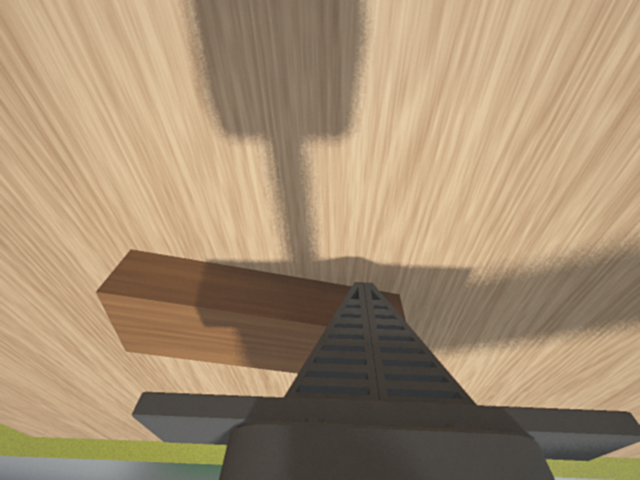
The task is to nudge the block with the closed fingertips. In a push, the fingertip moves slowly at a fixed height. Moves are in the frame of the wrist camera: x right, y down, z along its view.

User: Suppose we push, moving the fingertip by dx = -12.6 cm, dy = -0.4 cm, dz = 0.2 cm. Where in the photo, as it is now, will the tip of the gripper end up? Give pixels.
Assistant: (59, 278)

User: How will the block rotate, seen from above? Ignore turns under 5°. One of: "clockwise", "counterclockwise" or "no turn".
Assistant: no turn

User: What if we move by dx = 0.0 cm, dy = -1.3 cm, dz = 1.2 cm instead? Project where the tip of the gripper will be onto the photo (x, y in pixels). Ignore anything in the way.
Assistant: (358, 254)

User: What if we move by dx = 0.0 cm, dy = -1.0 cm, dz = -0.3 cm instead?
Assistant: (363, 264)

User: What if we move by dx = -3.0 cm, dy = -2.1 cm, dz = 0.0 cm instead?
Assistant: (289, 236)
